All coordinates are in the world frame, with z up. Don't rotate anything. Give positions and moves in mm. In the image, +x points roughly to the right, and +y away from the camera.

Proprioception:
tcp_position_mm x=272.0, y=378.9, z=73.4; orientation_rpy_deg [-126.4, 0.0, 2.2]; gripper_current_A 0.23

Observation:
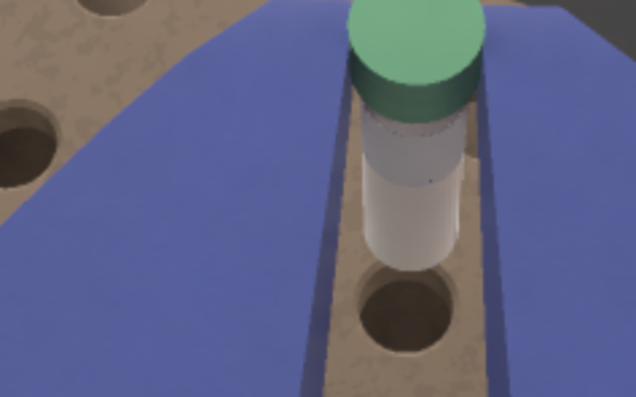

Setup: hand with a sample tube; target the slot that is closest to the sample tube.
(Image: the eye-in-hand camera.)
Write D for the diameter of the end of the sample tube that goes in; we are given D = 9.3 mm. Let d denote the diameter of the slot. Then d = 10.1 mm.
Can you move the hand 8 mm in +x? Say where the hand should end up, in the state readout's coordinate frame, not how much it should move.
x=280.0, y=378.9, z=73.4
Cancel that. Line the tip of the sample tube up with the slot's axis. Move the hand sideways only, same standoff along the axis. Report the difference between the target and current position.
x=-0.3, y=0.0, z=0.0
